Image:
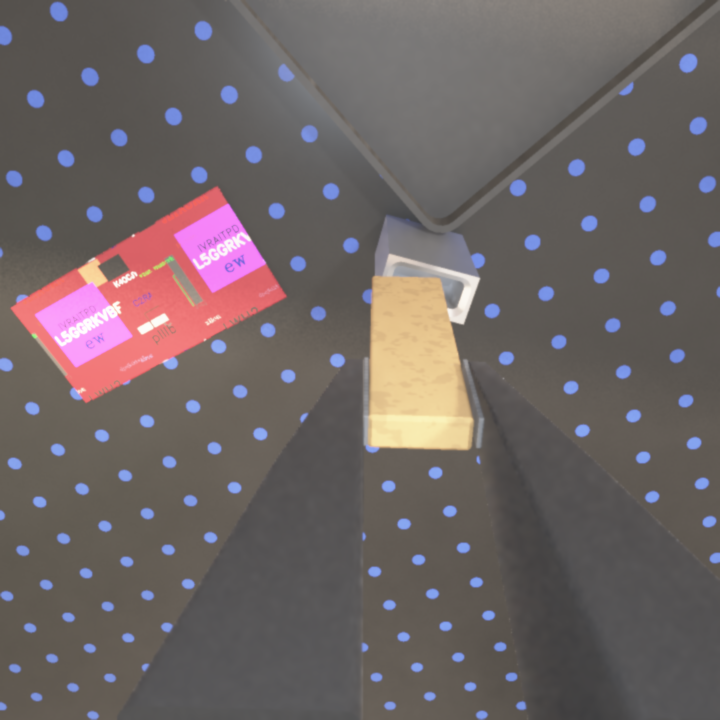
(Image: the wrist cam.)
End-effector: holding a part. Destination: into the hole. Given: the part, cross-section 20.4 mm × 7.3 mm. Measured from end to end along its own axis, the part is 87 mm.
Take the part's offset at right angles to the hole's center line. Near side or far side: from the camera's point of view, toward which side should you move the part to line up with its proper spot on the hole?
Far side
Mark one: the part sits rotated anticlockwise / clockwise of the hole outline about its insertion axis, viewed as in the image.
anticlockwise
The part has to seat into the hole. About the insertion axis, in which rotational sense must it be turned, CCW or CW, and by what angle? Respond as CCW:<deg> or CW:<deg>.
CW:13.9
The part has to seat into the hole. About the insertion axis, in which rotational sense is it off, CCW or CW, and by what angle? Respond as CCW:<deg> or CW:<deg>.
CCW:13.9
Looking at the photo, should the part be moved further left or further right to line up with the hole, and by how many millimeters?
Further right, 6 mm
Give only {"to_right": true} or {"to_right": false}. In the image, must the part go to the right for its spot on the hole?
{"to_right": true}
